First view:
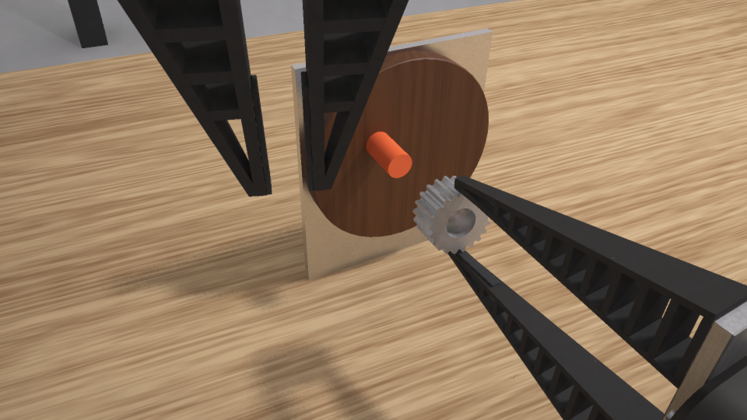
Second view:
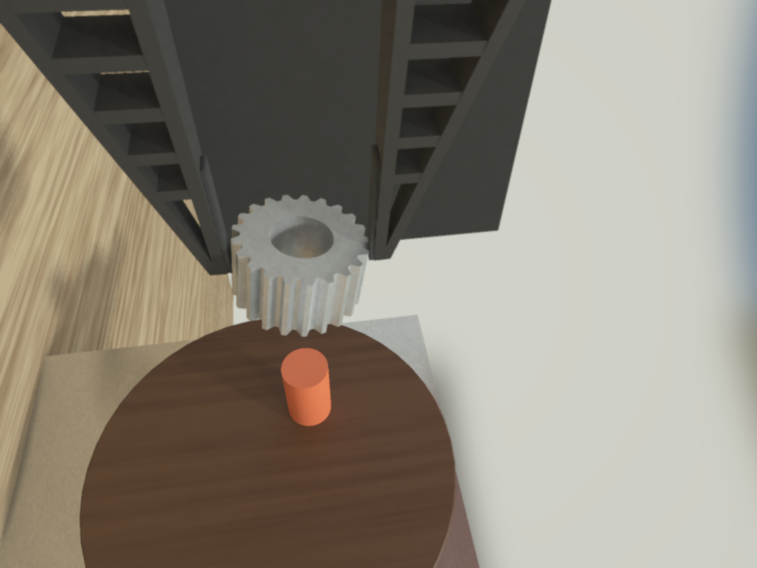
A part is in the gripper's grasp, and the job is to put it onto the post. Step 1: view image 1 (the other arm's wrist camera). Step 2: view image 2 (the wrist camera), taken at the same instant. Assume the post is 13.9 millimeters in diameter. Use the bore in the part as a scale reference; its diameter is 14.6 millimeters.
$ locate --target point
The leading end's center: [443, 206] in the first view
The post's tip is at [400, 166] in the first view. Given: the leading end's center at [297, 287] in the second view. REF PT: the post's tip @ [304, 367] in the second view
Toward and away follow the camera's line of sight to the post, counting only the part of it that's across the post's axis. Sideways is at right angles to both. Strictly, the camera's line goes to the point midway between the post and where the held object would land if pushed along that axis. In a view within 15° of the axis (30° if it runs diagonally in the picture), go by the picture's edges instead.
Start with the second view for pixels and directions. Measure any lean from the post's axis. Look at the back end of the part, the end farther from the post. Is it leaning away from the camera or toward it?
Away
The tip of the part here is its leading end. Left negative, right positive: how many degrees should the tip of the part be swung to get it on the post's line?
9°
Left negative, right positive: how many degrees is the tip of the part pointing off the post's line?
-9°
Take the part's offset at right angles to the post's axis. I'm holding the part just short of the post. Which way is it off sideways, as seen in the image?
Right.
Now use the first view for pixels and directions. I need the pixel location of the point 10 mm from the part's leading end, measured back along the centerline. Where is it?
[453, 216]
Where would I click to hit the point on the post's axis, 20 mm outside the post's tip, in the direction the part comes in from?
[420, 186]
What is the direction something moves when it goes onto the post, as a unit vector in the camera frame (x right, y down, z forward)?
[-0.46, -0.55, 0.70]
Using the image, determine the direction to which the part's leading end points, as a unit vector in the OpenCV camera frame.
[-0.38, -0.44, 0.81]
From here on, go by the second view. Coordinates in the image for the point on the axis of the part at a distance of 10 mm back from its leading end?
[299, 257]
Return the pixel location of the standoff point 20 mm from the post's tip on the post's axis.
[299, 329]
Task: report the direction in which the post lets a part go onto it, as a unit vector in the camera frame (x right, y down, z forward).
[-0.03, 0.63, 0.77]
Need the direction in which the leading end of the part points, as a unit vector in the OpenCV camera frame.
[-0.17, 0.70, 0.69]
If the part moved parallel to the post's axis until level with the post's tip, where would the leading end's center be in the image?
[307, 369]
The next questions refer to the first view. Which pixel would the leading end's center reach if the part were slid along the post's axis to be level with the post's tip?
[401, 164]
